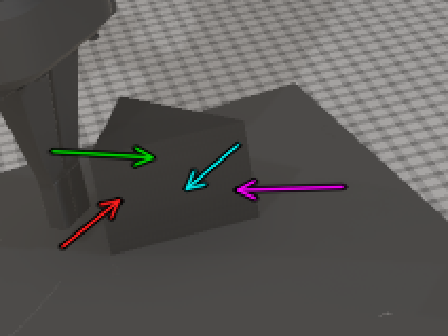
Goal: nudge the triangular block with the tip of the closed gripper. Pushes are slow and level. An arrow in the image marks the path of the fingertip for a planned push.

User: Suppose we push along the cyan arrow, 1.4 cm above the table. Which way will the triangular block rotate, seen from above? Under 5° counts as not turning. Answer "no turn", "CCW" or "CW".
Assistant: CW
